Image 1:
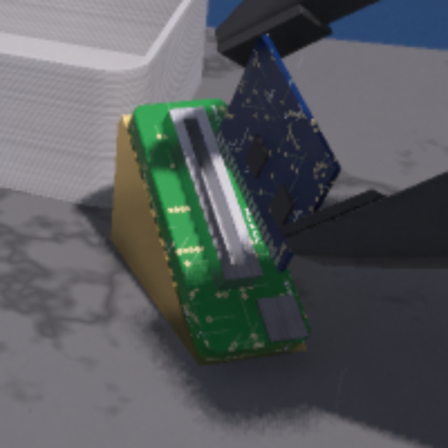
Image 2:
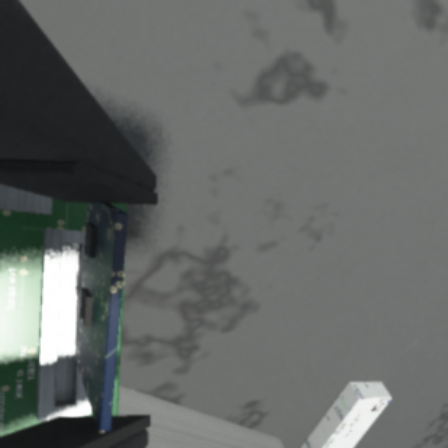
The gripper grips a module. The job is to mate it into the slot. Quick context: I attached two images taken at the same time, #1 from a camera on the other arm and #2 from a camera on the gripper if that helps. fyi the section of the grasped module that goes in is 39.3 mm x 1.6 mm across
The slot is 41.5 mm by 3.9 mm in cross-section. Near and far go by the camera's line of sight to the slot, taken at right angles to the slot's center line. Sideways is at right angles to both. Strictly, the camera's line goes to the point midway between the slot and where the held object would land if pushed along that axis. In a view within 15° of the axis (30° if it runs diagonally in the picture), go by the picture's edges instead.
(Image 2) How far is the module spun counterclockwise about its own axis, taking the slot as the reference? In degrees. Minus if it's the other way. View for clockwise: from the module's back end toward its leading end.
0.0
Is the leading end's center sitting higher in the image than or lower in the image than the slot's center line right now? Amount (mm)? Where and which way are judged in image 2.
Higher, 11.5 mm
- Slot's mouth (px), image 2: x=69, y=324
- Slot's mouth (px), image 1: x=214, y=188
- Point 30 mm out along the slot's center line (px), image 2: x=88, y=338
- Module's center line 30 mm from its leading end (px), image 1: x=287, y=121
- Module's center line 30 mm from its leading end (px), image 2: x=106, y=314
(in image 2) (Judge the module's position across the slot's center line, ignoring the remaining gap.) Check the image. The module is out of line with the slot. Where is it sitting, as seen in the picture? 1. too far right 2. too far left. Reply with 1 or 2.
1
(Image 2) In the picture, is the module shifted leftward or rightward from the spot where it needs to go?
It's shifted rightward.
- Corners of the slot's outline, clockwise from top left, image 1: x=183, y=118, x=196, y=117, x=247, y=264, x=233, y=266
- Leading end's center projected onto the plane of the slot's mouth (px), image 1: x=225, y=231
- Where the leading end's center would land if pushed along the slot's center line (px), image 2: x=76, y=278
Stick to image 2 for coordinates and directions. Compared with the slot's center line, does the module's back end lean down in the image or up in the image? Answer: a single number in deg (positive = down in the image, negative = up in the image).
10.3
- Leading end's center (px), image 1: x=247, y=202
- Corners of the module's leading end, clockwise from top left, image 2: x=88, y=195, x=97, y=196, x=85, y=361, x=76, y=361
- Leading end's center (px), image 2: x=86, y=280
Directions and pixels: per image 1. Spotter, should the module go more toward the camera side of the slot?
No
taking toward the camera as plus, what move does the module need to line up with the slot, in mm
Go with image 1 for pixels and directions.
-8.2 mm
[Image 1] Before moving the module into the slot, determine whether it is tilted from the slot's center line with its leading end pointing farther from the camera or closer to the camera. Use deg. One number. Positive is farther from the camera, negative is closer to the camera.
-7.7
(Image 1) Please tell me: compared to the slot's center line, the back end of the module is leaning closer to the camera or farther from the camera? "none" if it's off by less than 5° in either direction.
Farther
